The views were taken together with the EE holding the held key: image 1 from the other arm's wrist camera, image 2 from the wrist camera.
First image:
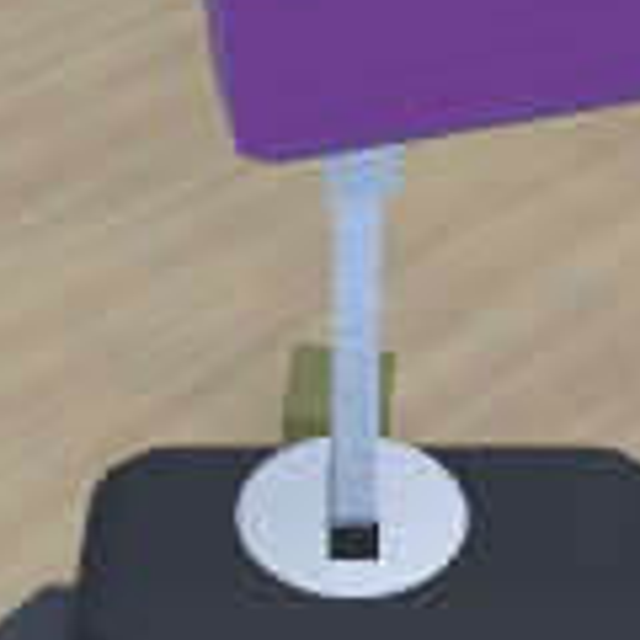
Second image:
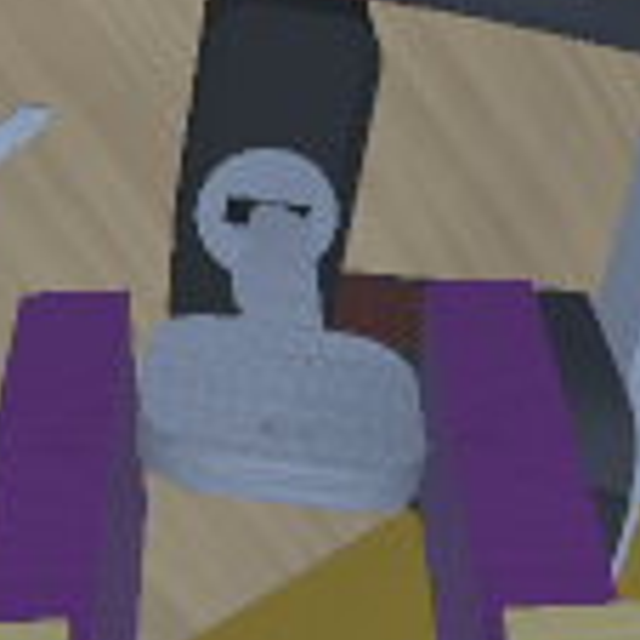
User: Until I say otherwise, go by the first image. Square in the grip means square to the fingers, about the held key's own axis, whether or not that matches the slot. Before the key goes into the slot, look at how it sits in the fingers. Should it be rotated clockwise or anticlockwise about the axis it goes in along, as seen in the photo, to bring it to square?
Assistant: It should be rotated anticlockwise.

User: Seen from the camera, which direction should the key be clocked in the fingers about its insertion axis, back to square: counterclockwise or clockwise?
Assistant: counterclockwise
